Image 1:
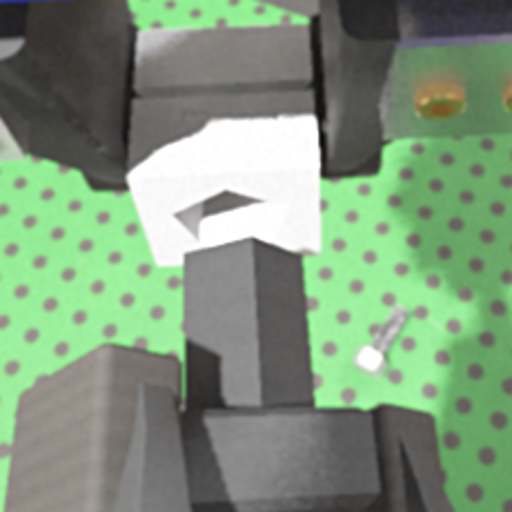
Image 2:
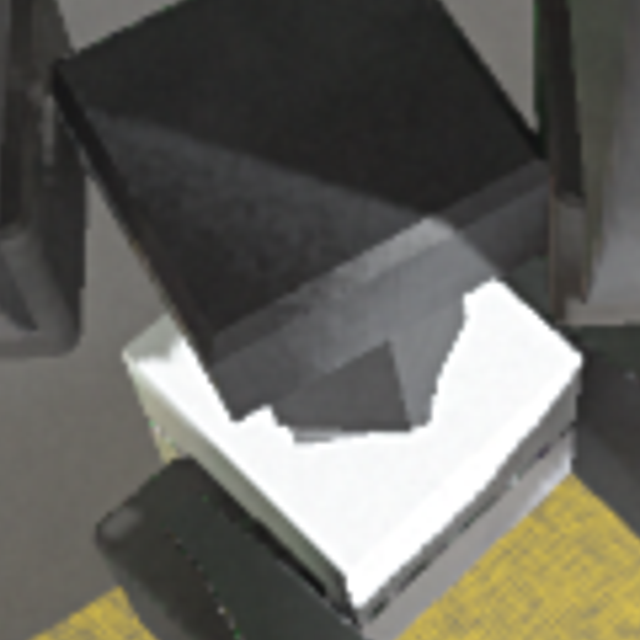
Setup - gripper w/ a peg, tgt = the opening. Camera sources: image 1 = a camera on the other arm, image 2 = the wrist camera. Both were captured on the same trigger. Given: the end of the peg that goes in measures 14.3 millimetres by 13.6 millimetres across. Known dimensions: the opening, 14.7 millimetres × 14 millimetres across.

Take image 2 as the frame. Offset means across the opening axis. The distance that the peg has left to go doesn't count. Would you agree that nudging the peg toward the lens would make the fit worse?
Yes
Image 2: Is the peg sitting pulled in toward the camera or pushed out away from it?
Pulled in toward the camera, 2.6 mm.
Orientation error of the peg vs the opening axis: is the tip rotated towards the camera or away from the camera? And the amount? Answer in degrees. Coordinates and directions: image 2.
Towards, 1 degree
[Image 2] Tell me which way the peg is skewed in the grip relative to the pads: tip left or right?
Right
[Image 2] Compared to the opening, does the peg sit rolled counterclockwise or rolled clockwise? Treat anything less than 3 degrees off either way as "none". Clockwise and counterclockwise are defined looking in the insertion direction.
Clockwise
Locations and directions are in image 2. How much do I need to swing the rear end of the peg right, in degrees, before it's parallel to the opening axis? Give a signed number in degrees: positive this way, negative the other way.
3
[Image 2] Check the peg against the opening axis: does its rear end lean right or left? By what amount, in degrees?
Left, 3 degrees
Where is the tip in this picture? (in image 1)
(240, 261)
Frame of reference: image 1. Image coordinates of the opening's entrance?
(231, 220)
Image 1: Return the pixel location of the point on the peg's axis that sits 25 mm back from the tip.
(250, 481)
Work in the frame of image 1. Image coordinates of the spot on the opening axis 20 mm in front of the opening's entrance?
(232, 374)
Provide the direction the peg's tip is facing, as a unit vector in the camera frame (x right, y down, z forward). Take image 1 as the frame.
[-0.10, -0.85, 0.52]
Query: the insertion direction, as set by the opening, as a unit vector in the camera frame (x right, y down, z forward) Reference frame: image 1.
[-0.07, -0.82, 0.57]
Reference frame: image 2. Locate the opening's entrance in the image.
(352, 353)
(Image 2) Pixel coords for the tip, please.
(356, 344)
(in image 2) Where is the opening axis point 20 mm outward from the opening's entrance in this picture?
(332, 220)
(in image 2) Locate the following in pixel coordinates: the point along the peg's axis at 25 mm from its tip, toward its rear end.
(305, 154)
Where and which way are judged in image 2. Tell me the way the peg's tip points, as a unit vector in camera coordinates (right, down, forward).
[0.02, 0.50, 0.87]
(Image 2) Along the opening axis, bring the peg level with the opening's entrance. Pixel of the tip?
(362, 386)
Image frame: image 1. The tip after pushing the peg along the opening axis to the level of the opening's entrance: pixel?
(240, 210)
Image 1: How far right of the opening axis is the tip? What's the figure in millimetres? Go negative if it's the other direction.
1.0
